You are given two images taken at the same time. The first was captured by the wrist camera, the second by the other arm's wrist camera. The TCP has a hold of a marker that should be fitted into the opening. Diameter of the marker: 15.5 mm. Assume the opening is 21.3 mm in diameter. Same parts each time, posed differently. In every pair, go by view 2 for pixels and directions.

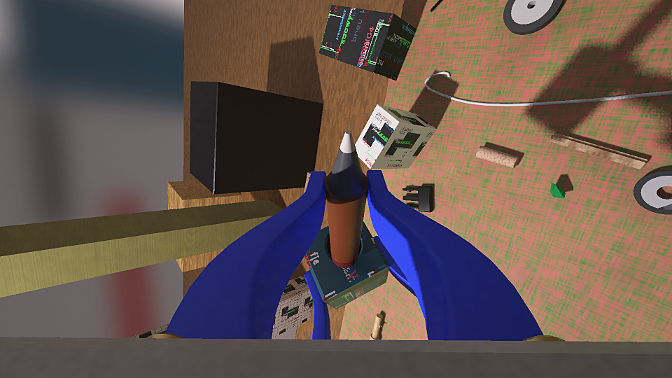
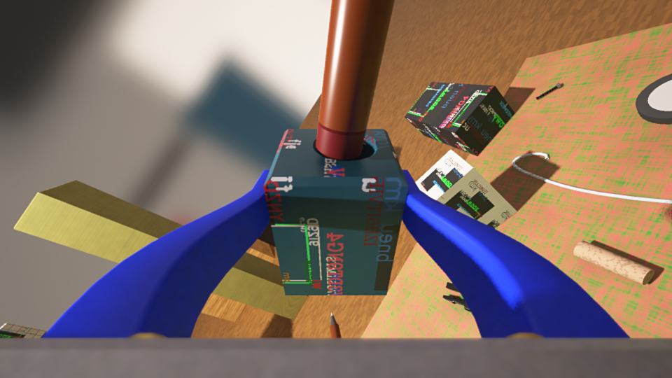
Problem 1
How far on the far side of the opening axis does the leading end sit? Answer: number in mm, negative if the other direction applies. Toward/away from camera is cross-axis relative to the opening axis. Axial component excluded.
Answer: -7
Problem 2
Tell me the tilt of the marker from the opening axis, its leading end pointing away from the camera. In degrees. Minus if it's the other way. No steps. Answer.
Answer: -2
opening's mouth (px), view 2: (345, 144)
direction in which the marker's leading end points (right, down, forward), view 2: [-0.14, 0.82, 0.55]

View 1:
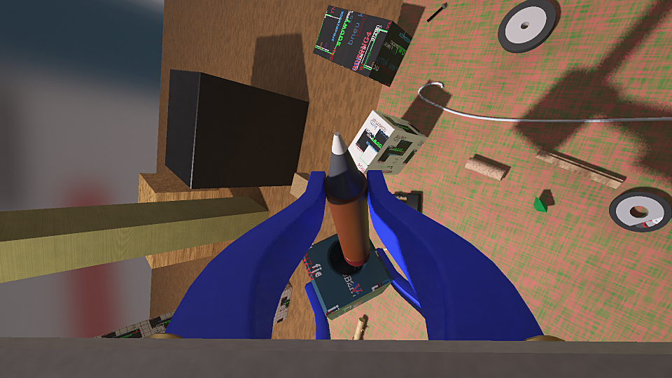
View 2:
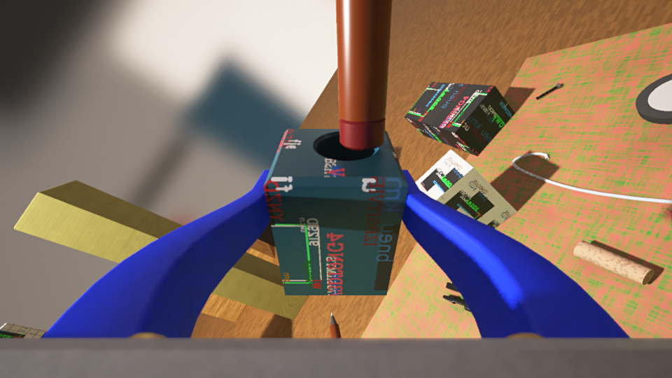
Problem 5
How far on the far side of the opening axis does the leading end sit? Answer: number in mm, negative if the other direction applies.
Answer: -1
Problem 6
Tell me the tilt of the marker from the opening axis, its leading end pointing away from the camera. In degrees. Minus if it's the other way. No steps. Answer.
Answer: -6
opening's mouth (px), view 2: (345, 144)
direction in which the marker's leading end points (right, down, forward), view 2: [0.04, 0.87, 0.50]
